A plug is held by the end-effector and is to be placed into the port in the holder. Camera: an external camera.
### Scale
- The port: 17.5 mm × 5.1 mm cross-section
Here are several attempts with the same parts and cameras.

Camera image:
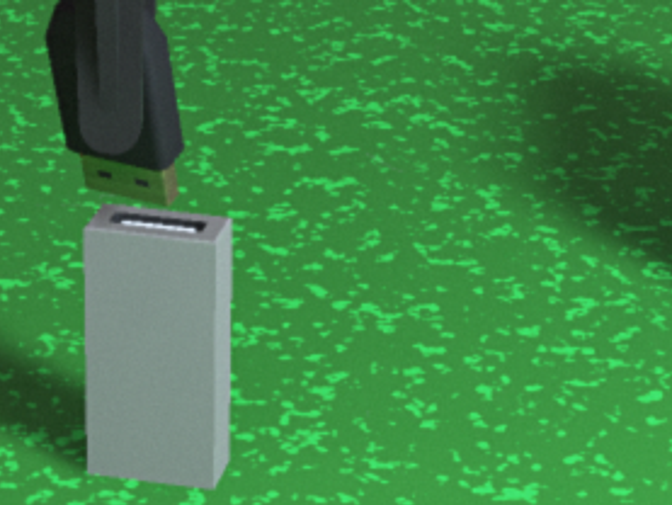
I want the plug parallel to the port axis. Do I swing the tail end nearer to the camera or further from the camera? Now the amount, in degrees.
further, 15°
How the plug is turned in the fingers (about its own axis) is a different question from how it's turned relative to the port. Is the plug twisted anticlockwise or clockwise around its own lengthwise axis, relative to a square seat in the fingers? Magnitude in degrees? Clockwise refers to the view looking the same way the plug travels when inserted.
clockwise, 24°
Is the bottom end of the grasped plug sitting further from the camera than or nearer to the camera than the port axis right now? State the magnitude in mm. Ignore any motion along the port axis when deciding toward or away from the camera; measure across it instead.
nearer, 4.5 mm
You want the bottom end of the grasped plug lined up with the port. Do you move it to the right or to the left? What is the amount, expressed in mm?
right, 4.6 mm
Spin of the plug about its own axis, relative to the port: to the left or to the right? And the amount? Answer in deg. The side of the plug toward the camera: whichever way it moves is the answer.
left, 14°
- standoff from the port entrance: 7.9 mm

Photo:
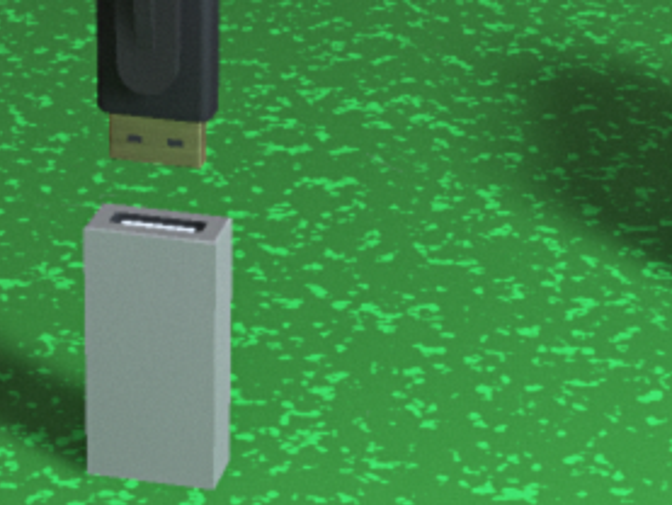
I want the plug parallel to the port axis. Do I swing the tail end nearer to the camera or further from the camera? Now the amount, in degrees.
0°
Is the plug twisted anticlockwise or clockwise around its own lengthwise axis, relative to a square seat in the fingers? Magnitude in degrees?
0°
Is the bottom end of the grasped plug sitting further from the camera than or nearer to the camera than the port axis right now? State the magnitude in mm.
0.0 mm
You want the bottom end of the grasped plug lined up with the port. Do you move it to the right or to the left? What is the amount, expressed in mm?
0.0 mm
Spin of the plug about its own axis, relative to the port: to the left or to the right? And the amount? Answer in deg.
0°
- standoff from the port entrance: 12.2 mm

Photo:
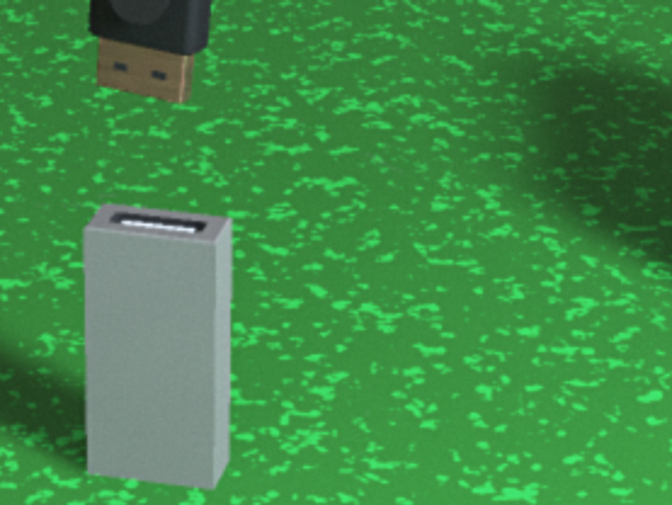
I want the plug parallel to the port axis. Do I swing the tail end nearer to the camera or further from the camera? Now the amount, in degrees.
nearer, 5°
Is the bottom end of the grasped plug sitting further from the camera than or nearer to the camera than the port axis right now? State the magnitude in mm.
further, 3.5 mm
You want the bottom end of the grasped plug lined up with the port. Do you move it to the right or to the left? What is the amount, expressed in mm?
right, 2.7 mm
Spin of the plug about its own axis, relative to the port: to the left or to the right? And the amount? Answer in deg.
left, 10°
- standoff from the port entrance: 23.5 mm

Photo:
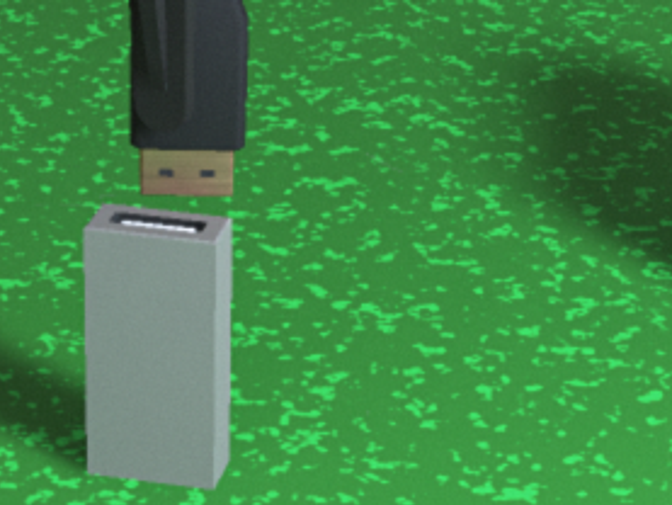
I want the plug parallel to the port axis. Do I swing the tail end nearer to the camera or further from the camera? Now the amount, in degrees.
nearer, 4°
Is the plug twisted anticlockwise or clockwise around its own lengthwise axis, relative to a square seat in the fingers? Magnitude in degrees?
anticlockwise, 30°
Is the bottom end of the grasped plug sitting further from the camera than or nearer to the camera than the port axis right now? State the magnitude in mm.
further, 8.9 mm
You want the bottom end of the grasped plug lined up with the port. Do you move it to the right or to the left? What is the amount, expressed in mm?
left, 5.0 mm
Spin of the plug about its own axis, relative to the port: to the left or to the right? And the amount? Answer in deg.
right, 17°
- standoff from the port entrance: 2.2 mm

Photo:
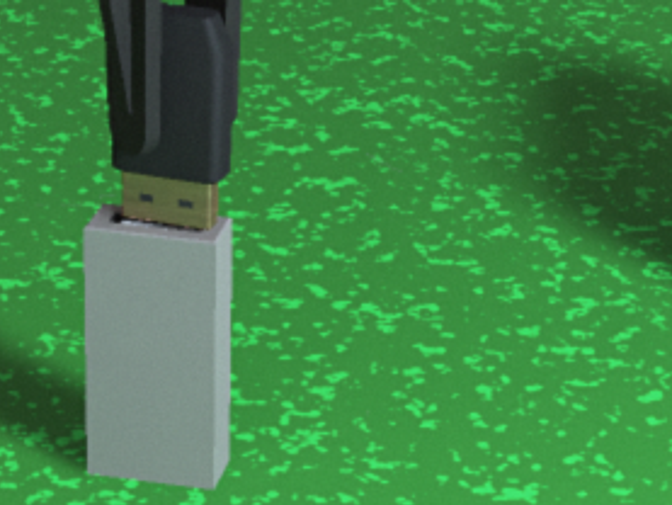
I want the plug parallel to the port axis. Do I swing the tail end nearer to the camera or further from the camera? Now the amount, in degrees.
nearer, 3°
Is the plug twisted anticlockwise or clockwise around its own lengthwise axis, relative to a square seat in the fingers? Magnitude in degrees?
anticlockwise, 29°
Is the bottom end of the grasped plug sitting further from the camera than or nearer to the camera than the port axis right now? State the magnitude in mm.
nearer, 0.8 mm
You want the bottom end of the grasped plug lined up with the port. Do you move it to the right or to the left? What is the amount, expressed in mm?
left, 2.1 mm
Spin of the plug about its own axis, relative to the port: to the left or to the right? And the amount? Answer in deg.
left, 6°
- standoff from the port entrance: 0.8 mm
